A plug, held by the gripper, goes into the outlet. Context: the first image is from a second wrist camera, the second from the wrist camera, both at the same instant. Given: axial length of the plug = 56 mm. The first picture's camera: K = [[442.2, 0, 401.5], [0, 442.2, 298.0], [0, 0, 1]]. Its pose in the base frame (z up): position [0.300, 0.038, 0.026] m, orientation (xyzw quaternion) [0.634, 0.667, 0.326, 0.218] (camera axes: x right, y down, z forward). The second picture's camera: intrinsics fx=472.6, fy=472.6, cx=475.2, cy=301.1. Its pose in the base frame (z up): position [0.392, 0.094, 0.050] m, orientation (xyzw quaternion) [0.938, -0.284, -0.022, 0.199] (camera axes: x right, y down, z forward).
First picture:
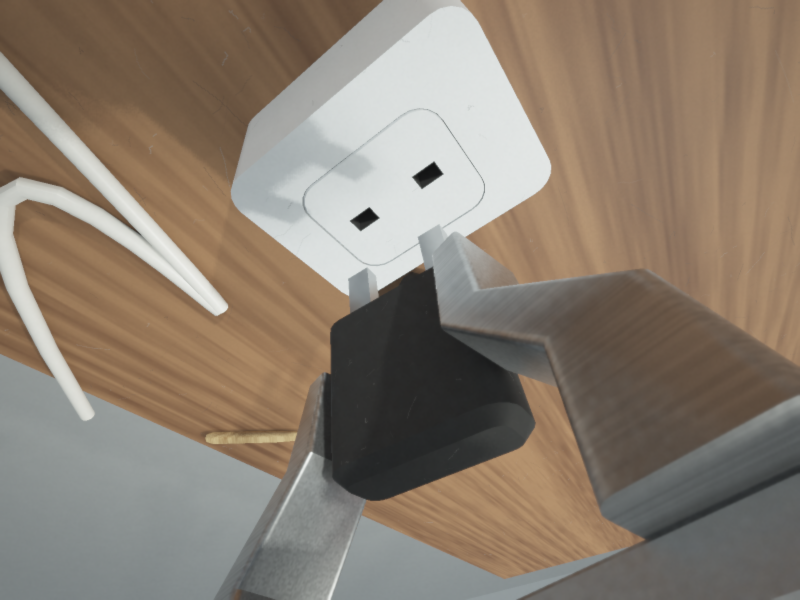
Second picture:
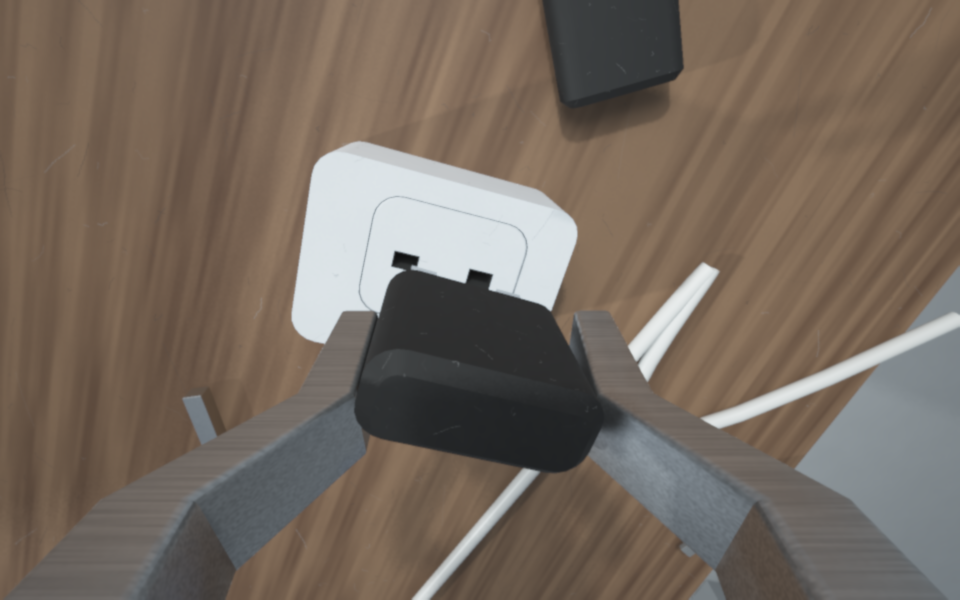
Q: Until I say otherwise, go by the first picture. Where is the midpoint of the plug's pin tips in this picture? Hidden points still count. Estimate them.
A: [395, 255]

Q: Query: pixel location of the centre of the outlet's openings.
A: [395, 198]

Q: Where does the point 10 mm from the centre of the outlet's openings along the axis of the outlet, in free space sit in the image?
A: [399, 219]

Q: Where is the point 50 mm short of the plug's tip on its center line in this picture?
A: [427, 433]

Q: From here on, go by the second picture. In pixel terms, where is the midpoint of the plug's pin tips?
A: [464, 286]

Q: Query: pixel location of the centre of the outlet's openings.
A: [442, 270]

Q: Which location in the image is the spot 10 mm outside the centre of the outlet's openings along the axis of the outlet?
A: [443, 282]

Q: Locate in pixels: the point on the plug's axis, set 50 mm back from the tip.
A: [480, 401]

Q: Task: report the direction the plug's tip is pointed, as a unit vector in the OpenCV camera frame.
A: [-0.07, -0.39, 0.92]

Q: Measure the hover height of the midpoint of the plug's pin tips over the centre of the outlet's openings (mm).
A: 18.4 mm

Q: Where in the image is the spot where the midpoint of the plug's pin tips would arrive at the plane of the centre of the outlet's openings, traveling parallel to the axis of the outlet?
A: [461, 264]

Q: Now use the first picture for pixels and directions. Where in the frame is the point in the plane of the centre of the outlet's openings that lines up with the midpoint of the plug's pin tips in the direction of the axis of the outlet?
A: [388, 214]

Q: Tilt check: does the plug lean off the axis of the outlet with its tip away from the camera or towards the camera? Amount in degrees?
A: 0.0 degrees

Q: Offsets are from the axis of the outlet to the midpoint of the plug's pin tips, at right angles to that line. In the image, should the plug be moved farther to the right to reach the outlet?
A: Yes

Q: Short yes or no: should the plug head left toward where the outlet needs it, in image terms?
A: No

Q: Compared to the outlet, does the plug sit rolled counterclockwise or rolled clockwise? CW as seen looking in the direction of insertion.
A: Clockwise

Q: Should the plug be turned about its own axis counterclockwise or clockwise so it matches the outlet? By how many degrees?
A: Counterclockwise, 2.2 degrees

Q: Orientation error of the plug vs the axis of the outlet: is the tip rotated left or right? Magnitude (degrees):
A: 0.0 degrees

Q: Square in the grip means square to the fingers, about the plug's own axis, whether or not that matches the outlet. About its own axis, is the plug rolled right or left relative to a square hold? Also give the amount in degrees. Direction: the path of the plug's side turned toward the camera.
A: Right, 17.7 degrees

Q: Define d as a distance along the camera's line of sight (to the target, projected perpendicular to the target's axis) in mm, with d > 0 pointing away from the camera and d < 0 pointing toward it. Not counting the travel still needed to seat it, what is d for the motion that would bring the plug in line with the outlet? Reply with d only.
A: -5.0

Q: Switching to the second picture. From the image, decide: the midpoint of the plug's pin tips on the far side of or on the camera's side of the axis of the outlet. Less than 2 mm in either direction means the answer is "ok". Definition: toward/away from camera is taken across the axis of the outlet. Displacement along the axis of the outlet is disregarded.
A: ok
